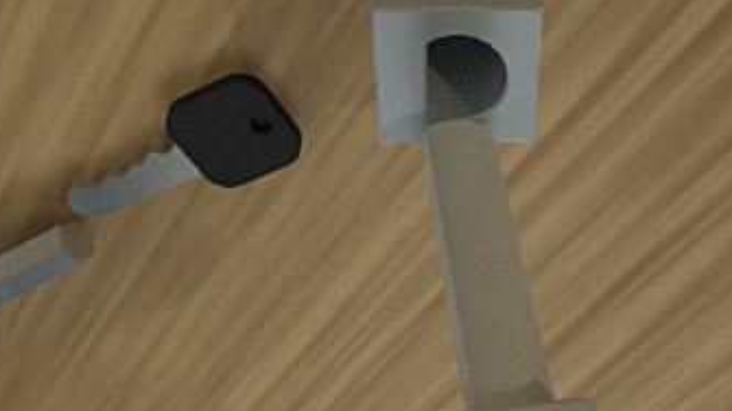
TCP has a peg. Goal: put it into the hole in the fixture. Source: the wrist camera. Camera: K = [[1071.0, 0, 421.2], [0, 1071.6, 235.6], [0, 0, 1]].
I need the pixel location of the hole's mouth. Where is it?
(456, 79)

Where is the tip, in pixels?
(450, 148)

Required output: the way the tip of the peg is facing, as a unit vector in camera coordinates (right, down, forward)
[-0.13, -0.79, 0.59]

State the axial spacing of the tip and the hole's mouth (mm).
3

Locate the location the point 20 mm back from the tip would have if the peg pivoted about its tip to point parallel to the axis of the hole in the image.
(451, 246)

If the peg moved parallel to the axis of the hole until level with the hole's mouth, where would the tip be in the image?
(449, 135)

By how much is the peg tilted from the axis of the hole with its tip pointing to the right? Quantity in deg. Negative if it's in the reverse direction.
-8

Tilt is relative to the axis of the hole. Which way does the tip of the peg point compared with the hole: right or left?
Left

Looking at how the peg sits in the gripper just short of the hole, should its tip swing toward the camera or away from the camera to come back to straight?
Its tip should swing 10° away from the camera.

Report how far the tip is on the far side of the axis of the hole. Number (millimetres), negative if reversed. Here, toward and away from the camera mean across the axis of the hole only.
+10

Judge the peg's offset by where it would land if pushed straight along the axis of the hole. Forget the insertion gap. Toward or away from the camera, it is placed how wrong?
Too far away from the camera

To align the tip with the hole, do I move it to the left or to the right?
right

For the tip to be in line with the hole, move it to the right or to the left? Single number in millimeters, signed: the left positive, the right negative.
-1
